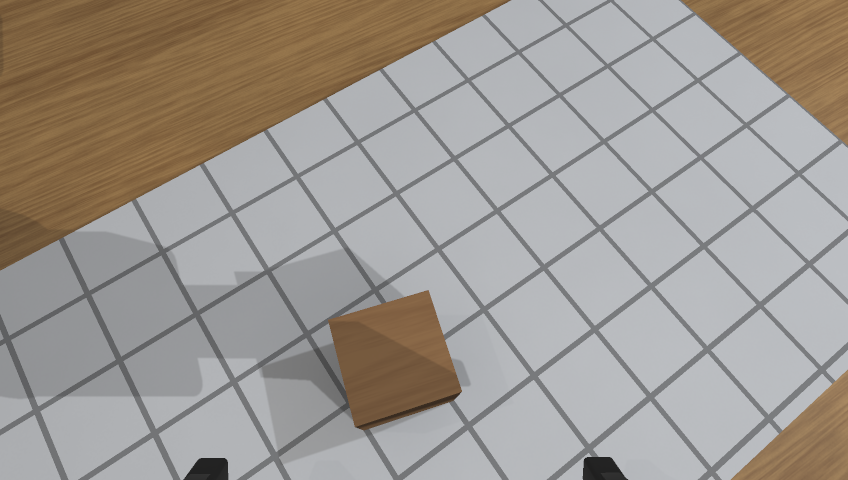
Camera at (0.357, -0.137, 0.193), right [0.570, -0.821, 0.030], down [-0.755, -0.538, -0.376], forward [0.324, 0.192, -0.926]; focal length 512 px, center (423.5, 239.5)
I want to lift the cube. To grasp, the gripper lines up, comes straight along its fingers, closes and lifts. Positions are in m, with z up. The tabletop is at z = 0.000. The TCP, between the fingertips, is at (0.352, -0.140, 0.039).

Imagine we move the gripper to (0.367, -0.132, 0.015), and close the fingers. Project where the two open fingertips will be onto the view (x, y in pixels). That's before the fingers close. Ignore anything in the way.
(266, 411) and (561, 411)

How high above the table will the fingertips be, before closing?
0.015 m

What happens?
It slips out as the fingers close.
